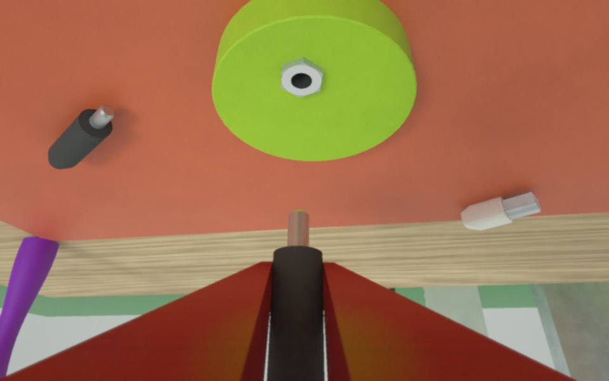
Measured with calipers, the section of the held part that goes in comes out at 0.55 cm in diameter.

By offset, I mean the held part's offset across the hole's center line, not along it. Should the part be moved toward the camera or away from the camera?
toward the camera

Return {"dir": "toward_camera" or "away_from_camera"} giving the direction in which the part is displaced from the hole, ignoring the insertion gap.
{"dir": "away_from_camera"}

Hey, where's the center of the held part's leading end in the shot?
[298, 212]

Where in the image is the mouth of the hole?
[301, 81]

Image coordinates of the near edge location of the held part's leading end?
[298, 209]

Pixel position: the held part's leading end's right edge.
[306, 213]

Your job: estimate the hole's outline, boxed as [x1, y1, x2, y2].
[290, 72, 312, 88]

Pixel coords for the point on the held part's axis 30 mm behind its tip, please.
[296, 337]

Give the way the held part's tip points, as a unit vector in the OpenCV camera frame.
[0.01, -0.88, 0.47]

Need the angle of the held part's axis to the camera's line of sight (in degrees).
65 deg

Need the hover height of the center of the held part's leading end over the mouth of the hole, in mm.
37.5 mm

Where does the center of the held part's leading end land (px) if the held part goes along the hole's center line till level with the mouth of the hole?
[300, 102]

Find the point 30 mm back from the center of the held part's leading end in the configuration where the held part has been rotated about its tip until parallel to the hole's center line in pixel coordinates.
[296, 337]

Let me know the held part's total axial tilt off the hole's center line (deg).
0 deg
